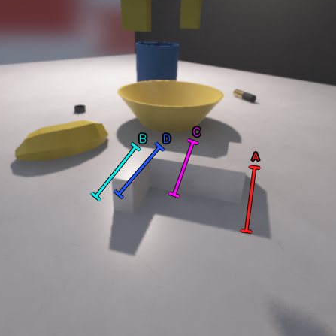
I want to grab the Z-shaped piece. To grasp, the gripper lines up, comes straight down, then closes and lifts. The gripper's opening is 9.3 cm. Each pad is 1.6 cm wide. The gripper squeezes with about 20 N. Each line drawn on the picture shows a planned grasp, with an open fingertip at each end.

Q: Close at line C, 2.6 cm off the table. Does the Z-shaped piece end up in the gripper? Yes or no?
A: Yes
